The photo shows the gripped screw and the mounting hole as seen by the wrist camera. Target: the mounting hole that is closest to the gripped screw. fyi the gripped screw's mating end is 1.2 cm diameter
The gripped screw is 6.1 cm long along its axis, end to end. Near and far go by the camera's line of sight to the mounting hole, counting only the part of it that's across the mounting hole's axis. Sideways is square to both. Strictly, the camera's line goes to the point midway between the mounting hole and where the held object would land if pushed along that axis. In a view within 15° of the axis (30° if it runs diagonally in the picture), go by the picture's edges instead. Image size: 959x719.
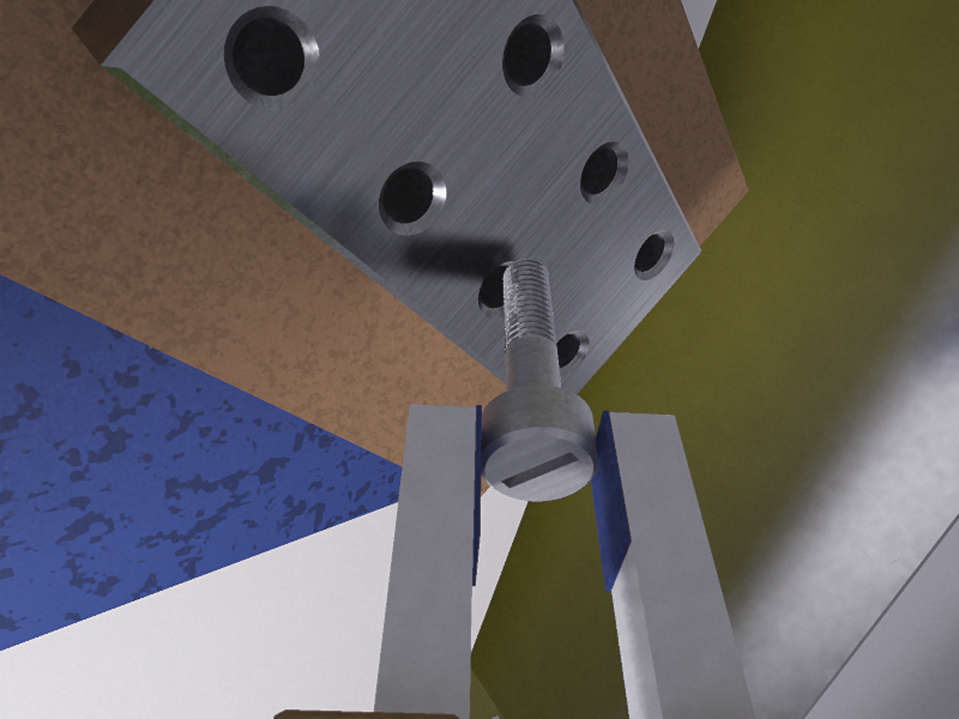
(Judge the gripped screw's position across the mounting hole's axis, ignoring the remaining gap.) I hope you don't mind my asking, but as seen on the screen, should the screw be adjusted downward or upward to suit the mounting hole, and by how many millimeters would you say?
Downward, 6.3 mm

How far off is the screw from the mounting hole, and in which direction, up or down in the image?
6.3 mm up

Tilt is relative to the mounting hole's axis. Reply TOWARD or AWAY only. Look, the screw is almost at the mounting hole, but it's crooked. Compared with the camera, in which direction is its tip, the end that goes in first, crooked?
AWAY

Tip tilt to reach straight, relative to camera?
20° toward the camera.

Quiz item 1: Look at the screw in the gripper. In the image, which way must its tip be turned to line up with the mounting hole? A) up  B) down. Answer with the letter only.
B
